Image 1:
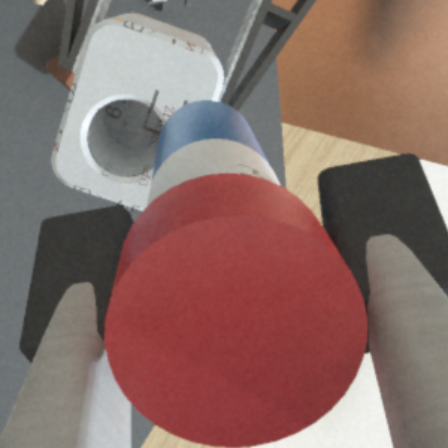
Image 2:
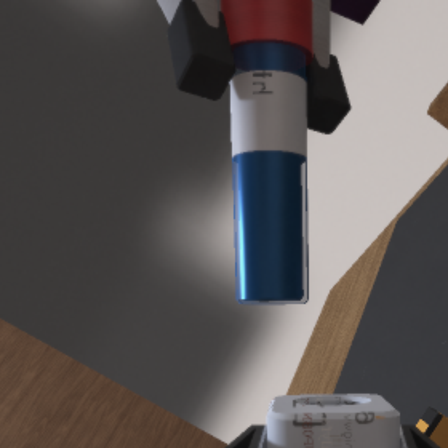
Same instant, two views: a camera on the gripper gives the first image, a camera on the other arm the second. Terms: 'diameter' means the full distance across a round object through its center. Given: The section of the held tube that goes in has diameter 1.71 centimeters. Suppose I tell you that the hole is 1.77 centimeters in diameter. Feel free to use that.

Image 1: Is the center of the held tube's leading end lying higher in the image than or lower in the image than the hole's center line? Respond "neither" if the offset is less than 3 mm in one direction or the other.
Higher
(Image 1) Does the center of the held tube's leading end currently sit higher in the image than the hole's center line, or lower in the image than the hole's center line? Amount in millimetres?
Higher, 4.2 mm
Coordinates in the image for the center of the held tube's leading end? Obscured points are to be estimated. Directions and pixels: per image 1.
(205,146)
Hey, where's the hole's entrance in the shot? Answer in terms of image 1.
(125,140)
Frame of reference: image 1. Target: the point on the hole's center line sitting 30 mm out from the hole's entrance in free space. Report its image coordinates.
(111,177)
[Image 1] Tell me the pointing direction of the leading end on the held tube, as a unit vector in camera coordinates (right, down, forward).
[0.01, -0.31, 0.95]
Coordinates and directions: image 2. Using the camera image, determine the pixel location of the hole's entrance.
(332,400)
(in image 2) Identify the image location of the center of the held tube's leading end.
(272,303)
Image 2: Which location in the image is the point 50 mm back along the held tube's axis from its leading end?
(268,80)
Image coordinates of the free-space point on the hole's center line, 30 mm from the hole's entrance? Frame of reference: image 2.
(330,281)
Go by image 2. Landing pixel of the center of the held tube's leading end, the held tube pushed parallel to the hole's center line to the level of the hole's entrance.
(275,406)
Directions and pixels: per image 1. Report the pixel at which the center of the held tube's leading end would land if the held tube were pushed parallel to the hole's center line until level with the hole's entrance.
(201,121)
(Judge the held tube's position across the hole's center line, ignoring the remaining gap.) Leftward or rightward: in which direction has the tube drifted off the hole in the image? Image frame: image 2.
Leftward
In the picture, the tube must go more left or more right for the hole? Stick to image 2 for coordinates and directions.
More right
